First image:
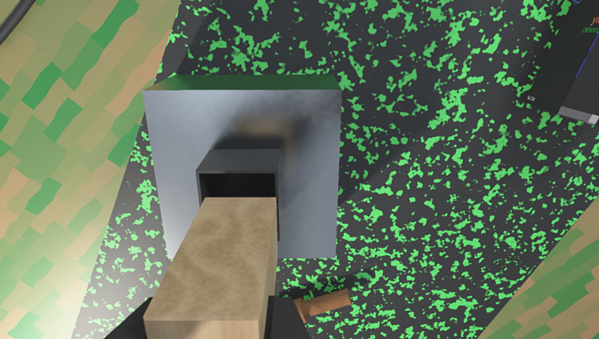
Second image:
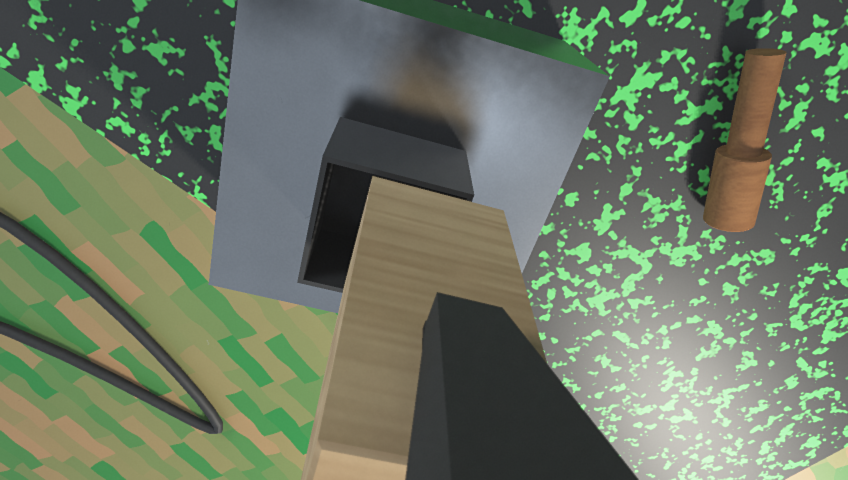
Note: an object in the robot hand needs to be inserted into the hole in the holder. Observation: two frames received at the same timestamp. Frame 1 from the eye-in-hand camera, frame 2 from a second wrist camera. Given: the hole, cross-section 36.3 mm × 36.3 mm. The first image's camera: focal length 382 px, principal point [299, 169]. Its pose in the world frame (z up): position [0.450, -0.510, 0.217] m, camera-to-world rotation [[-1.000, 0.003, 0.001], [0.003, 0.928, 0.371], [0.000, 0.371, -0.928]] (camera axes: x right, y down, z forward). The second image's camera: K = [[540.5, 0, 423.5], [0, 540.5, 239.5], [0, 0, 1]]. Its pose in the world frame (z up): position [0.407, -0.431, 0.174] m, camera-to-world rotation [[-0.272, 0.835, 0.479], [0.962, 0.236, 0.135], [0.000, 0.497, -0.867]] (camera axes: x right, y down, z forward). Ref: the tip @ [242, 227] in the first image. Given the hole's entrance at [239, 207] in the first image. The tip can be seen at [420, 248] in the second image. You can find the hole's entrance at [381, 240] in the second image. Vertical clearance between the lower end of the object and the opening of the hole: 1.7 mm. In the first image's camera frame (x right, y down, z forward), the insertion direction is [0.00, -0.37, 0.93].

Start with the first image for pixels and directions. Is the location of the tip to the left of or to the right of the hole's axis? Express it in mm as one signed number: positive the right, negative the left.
+4.6

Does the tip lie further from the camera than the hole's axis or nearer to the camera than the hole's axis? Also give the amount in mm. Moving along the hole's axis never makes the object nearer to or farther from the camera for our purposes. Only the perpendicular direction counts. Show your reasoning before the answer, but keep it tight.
The first image: tip at [242, 227], hole at [239, 207]
The second image: tip at [420, 248], hole at [381, 240]
Let g be the gap along the axis, d the offset away from the first image's camera, and s the offset to the right in the first image
s ≈ 4.6 mm
In the first image it looks 9.0 mm out along the axis: 0.48 g + 0.88 d - 0.02 s = 9.0
In the second image it looks 10.6 mm across the axis (right is positive): 0.91 d + 0.41 s = 10.6
Solving: g = 1.4 mm, d = 9.6 mm
=> 9.6 mm further
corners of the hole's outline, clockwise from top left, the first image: [198, 173], [274, 173], [276, 238], [205, 239]
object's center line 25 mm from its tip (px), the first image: [235, 256]
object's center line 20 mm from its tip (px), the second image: [420, 292]
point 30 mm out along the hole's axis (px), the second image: [372, 308]
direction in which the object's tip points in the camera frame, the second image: [0.00, -0.50, 0.87]
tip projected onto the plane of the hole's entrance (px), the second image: [420, 245]
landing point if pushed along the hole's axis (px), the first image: [243, 225]
